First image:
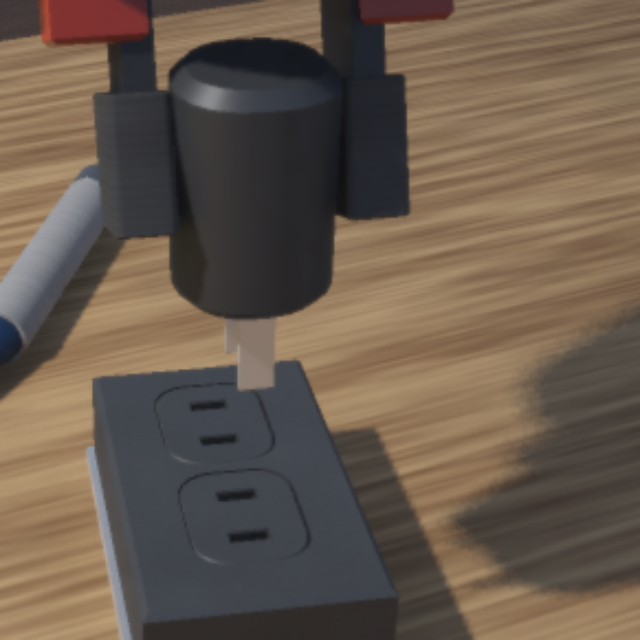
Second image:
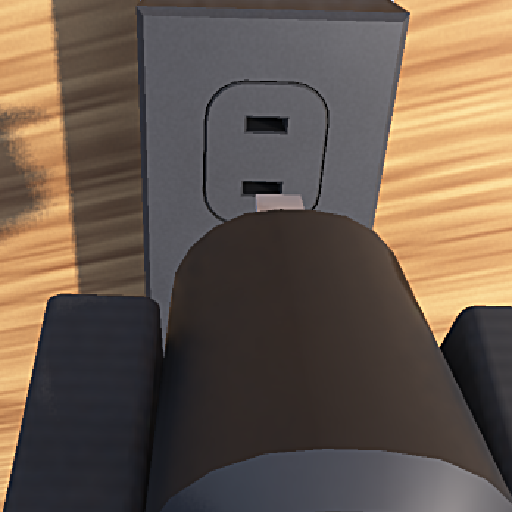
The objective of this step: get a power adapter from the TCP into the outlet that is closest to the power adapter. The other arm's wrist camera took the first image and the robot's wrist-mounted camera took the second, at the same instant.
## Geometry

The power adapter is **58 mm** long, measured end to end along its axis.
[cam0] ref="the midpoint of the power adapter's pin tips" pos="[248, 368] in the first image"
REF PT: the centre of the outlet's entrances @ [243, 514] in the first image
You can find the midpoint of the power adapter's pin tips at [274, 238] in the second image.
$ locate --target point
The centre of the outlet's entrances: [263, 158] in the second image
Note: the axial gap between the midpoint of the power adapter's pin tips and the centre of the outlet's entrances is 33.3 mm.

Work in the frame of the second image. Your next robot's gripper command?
It's lined up and straight, so guide it straight in.
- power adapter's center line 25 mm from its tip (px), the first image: [250, 247]
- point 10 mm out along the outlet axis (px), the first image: [244, 472]
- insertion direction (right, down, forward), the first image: [0.01, 0.84, 0.54]
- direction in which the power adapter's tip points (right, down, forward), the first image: [0.01, 0.84, 0.54]
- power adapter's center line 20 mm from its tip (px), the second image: [285, 313]
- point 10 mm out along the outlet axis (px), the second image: [266, 177]
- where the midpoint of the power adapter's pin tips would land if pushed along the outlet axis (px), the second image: [262, 159]
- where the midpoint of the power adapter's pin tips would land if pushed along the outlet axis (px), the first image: [243, 513]
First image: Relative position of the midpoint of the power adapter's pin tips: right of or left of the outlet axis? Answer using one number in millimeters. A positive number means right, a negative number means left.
+0.1
